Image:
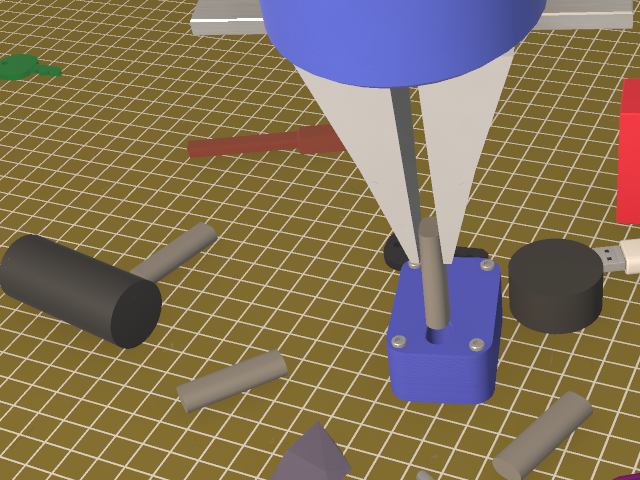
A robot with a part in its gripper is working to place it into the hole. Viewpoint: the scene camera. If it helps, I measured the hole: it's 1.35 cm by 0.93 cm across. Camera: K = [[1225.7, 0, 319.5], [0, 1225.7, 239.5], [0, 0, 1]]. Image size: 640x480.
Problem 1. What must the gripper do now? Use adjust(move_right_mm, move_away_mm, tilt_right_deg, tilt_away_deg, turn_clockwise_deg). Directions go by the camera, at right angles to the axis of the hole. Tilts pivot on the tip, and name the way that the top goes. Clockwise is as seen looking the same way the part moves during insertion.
adjust(0.0, 0.2, 0, 0, 0)

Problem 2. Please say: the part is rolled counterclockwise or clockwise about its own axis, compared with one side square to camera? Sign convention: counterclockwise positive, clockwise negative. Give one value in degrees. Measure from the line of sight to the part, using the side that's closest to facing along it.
-9.4
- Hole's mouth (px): [439, 331]
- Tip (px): [438, 318]
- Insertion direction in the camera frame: [0.12, 0.80, 0.59]
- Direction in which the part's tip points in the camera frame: [0.12, 0.80, 0.59]
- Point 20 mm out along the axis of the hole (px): [435, 291]
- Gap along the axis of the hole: 7.0 mm
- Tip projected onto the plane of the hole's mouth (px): [439, 332]
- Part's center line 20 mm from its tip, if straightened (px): [434, 276]
